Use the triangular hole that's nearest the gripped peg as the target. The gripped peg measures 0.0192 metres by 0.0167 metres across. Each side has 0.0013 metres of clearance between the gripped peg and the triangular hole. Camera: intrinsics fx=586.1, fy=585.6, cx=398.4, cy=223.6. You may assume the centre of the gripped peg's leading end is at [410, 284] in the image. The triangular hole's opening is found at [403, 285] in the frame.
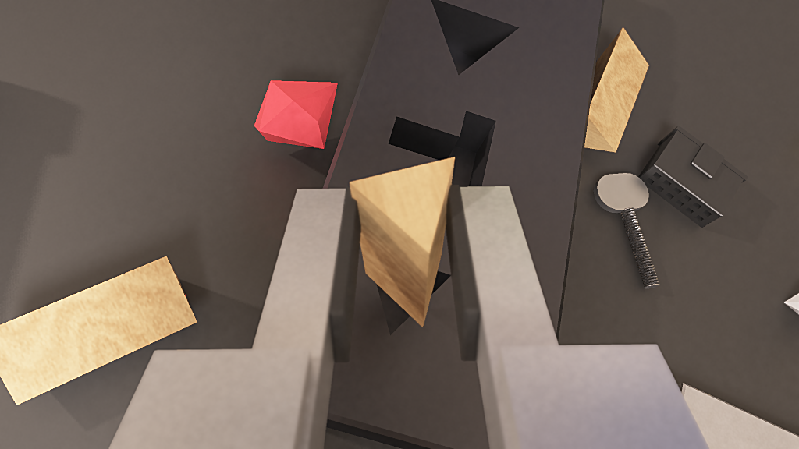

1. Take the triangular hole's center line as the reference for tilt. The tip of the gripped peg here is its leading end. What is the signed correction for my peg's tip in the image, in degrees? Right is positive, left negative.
-11°
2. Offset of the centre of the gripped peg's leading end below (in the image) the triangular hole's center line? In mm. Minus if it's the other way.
3
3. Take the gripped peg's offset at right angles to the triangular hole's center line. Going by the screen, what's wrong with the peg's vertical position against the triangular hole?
It's low
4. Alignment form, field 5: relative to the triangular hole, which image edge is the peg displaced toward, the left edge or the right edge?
Left edge
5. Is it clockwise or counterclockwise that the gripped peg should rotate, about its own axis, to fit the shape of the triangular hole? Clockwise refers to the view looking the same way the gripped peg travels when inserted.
Clockwise
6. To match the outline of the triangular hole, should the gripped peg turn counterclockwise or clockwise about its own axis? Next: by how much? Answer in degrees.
Clockwise, 29°
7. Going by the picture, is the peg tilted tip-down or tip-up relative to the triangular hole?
tip-down
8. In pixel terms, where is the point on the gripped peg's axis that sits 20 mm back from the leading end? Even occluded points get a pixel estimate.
[410, 251]
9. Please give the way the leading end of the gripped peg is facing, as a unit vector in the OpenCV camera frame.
[0.01, 0.43, 0.90]
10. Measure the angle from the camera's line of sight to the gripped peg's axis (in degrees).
20°
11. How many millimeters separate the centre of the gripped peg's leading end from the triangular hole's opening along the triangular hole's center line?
13 mm
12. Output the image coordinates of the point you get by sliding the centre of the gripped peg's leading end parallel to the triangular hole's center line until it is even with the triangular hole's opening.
[400, 298]
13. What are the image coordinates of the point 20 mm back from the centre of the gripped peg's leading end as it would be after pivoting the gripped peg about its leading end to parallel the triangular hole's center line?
[429, 256]
